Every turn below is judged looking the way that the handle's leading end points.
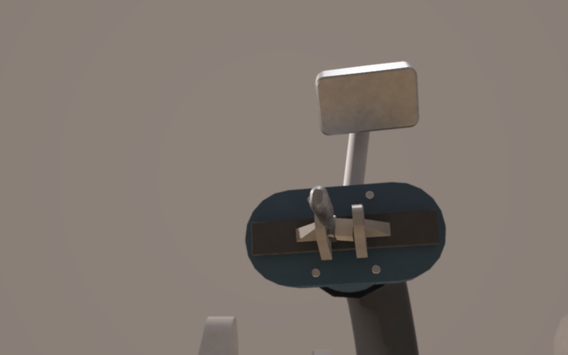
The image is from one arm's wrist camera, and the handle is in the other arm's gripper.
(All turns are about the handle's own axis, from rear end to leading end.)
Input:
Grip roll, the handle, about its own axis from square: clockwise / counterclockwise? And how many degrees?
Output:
7° counterclockwise
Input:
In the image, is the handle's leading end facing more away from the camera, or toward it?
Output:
Toward
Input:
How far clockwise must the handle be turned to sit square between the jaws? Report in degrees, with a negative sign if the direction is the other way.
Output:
7
